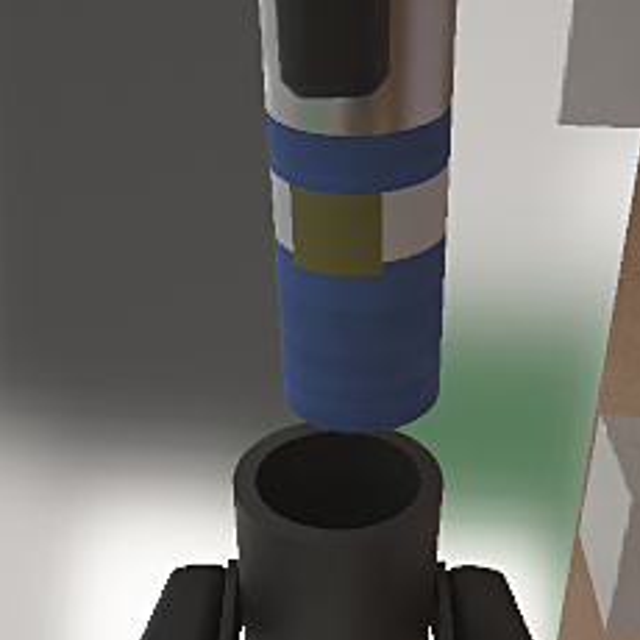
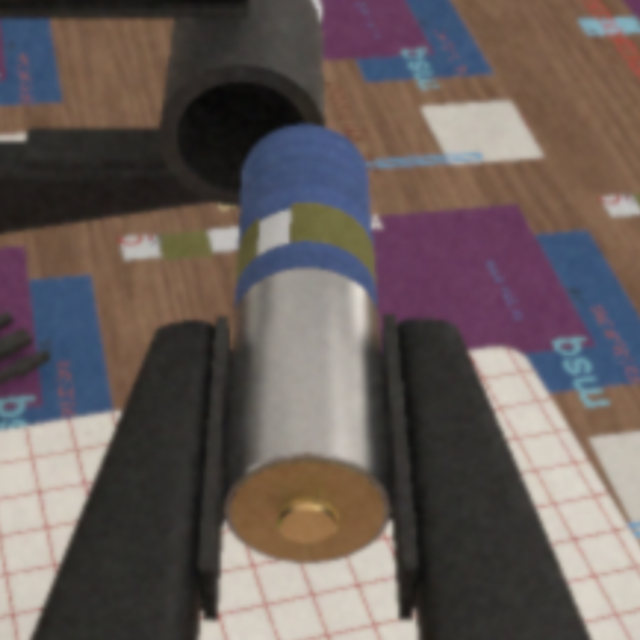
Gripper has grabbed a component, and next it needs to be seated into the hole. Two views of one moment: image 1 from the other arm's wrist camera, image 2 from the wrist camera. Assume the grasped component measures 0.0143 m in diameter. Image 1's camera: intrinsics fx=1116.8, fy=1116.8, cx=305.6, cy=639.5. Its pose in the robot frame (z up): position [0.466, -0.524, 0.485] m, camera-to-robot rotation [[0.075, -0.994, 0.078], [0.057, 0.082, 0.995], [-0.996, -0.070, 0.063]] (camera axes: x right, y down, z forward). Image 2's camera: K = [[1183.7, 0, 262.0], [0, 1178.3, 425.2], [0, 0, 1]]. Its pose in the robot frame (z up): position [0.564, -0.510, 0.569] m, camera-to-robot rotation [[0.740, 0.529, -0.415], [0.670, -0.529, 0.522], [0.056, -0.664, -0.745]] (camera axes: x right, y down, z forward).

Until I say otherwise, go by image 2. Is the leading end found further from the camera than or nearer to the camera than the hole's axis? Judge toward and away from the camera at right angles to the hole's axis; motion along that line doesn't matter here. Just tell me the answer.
further

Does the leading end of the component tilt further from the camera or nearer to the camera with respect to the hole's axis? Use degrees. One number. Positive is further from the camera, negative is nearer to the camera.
2

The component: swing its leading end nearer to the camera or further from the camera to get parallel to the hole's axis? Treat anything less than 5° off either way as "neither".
neither

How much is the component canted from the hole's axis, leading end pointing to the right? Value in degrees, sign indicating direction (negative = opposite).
0

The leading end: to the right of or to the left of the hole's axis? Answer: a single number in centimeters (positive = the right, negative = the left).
0.7

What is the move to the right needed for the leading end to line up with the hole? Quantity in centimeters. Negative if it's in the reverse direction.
-0.7
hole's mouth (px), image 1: x=337, y=478
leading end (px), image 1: x=361, y=392
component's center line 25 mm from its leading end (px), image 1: x=359, y=111
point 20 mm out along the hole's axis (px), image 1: x=340, y=269
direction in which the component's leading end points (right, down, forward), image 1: [0.04, 0.71, 0.70]
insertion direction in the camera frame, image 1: [0.01, 0.72, 0.70]
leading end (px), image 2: x=304, y=178
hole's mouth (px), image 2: x=242, y=139
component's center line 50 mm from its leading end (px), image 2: x=307, y=514
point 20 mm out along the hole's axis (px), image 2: x=236, y=249
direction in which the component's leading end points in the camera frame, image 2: [0.02, -0.71, 0.70]
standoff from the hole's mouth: 0.5 cm
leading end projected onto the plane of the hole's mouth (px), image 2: x=304, y=155
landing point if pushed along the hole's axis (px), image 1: x=360, y=433

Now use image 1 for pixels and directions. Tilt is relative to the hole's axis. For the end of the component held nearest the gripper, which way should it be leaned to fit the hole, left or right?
right

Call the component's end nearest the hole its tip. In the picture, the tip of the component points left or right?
right
